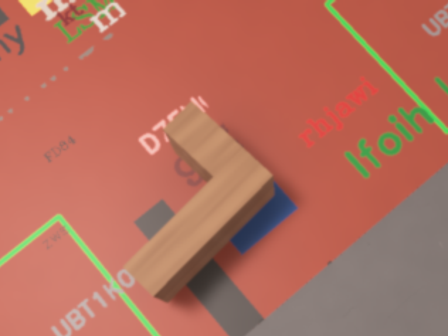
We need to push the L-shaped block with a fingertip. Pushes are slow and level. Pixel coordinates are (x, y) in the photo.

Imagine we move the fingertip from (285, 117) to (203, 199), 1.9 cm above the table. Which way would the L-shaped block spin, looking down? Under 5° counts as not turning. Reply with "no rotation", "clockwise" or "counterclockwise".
no rotation
